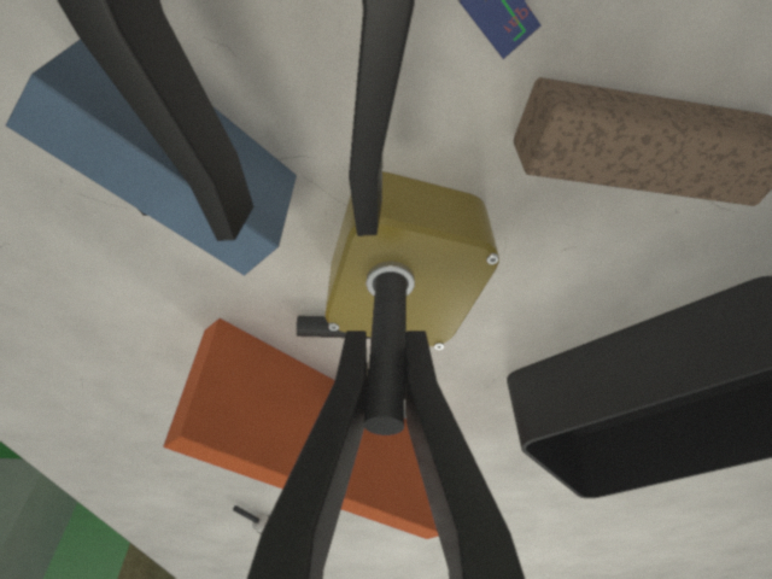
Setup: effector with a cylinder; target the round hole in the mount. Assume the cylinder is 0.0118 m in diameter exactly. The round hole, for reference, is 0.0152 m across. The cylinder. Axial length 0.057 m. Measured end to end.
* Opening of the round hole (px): (390, 284)
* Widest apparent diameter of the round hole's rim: 37 px
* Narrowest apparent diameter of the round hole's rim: 26 px
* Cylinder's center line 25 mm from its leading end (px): (388, 337)
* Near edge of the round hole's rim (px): (390, 271)
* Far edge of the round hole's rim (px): (390, 297)
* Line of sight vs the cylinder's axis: 46.8°
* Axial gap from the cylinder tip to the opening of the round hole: 12.2 mm
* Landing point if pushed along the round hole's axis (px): (390, 260)
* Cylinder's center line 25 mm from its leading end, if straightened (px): (391, 335)
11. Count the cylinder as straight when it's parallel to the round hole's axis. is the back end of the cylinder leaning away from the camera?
yes
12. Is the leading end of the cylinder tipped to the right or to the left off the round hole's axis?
Right
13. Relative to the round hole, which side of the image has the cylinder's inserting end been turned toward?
Right
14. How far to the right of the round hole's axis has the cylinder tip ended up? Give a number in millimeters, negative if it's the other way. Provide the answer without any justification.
0.3
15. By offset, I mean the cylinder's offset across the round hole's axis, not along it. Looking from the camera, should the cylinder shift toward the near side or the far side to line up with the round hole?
Far side
